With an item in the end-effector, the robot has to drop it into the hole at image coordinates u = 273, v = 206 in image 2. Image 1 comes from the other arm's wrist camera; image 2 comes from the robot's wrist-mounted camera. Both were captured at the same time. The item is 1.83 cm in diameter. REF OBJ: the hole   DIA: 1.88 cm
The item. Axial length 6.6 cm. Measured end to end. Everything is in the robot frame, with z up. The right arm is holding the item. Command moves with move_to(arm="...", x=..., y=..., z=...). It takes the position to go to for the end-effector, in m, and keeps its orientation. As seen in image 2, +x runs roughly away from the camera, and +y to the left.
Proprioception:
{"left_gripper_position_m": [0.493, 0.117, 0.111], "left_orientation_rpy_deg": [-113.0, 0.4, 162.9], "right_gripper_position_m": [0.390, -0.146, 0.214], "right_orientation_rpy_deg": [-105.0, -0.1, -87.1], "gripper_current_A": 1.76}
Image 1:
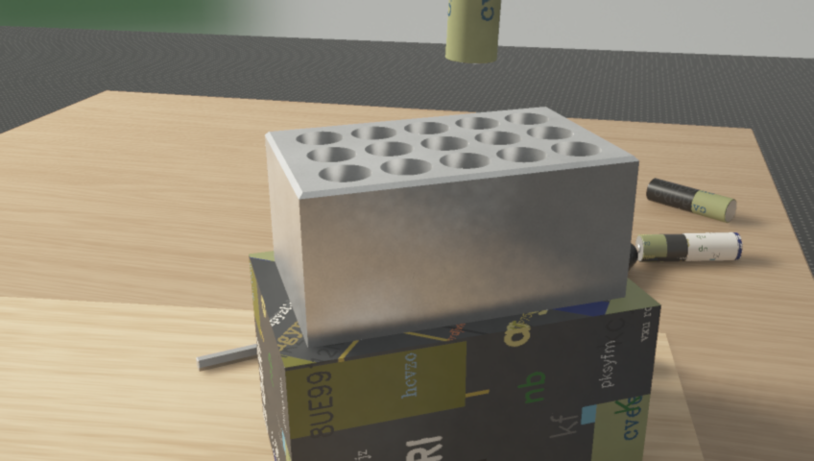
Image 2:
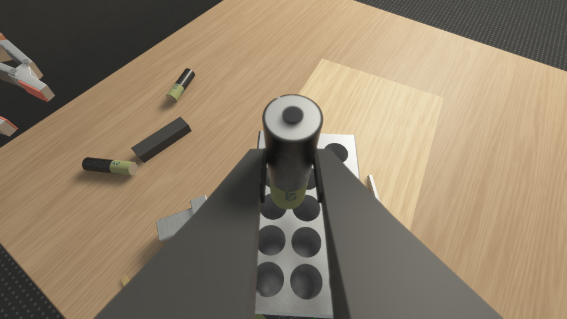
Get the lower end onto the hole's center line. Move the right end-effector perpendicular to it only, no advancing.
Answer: move_to(arm="right", x=0.395, y=-0.137, z=0.214)
